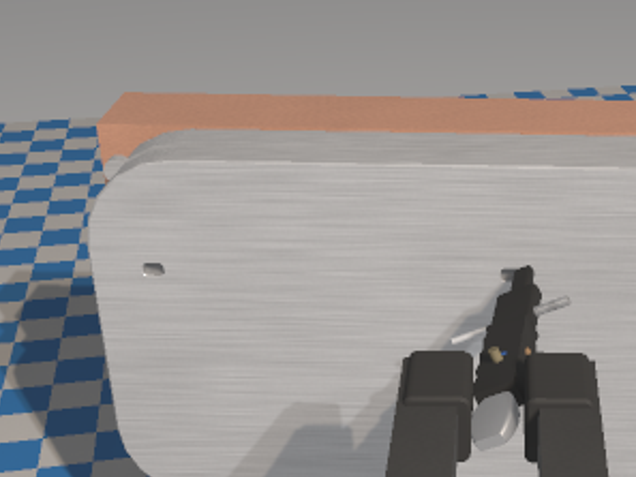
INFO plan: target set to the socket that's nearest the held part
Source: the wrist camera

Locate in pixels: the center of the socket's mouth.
(511, 275)

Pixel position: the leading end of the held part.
(524, 272)

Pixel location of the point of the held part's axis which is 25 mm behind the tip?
(511, 335)

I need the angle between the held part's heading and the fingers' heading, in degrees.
6

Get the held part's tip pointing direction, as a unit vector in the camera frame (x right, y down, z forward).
[0.11, -0.48, 0.87]

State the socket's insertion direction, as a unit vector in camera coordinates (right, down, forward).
[0.00, -0.47, 0.88]

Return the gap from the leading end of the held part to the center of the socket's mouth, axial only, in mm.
0.9

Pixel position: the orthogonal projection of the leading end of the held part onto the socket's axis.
(511, 277)

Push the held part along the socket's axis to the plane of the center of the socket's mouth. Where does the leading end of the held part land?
(524, 270)

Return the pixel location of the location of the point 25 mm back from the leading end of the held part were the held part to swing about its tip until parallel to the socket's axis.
(525, 334)

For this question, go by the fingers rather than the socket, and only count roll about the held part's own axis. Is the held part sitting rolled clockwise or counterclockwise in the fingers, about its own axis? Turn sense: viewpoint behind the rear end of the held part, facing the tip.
Counterclockwise

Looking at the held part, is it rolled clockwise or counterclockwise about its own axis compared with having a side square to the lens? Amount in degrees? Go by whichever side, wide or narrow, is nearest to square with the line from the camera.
Can't tell exactly from this view: somewhere between 29° counterclockwise and 59° counterclockwise. A closer look or another angle would help.

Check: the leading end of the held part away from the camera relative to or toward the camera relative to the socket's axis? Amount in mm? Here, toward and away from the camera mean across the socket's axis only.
1.2 mm toward

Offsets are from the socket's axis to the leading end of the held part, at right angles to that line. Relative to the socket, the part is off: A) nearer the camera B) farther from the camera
A

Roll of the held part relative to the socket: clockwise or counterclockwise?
Counterclockwise

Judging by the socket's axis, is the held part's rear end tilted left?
Yes

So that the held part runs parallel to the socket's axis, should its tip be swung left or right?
Left

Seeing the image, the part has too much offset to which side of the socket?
The right
